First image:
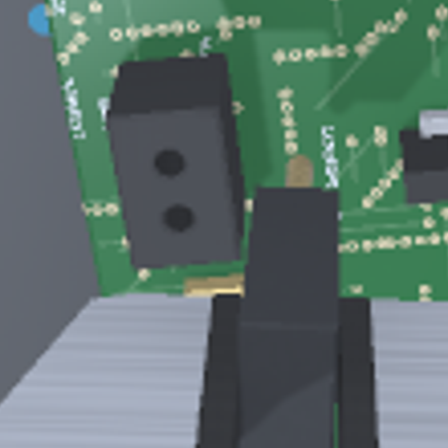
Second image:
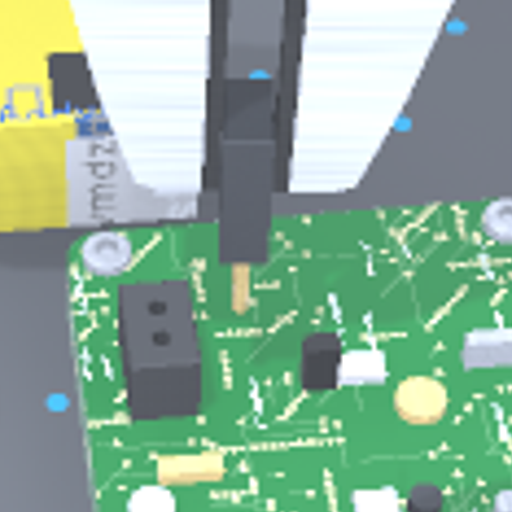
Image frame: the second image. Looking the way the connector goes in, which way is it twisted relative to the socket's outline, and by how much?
Clockwise, 8°
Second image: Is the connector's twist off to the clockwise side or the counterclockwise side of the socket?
clockwise
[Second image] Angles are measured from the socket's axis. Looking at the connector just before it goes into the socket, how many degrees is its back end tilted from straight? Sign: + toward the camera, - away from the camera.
-4°
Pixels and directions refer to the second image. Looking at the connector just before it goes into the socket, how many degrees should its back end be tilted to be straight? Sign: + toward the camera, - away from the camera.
+4°
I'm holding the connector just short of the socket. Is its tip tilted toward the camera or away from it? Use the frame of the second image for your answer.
Toward the camera.
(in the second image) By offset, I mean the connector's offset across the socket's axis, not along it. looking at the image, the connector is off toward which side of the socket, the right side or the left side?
the right side
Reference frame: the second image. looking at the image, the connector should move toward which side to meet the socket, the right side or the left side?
the left side
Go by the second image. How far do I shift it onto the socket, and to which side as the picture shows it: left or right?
10.0 mm to the left
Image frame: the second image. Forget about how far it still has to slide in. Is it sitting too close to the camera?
No
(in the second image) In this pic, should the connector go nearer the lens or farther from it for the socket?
Nearer
